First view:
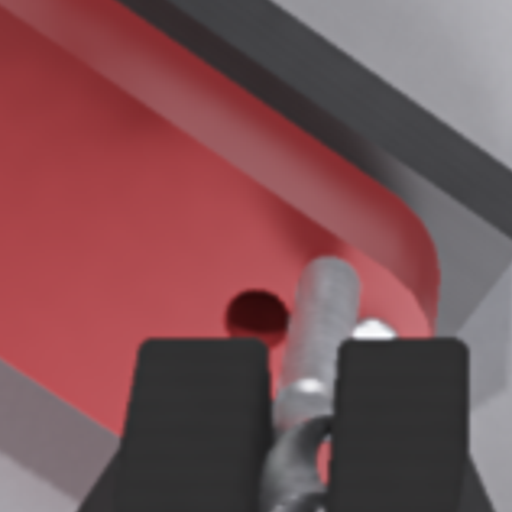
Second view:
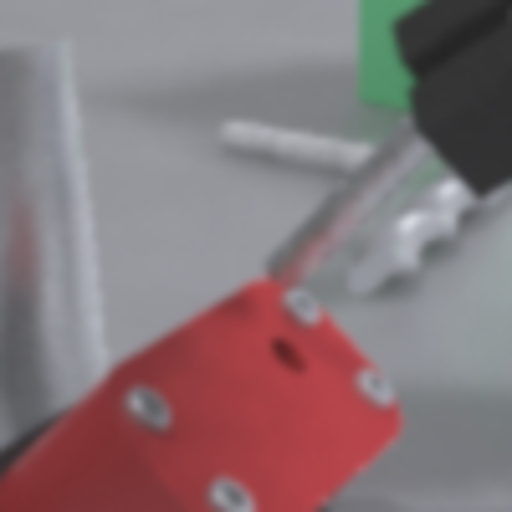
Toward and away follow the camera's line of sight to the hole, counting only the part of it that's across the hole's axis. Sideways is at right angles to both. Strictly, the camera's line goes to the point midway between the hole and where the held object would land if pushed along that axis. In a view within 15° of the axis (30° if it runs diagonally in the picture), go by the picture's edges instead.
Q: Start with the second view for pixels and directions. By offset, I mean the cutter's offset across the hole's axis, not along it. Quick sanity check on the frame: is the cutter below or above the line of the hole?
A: Above
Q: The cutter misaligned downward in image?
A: No
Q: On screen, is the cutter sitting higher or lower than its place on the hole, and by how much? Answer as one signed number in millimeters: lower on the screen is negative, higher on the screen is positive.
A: +6.6 mm
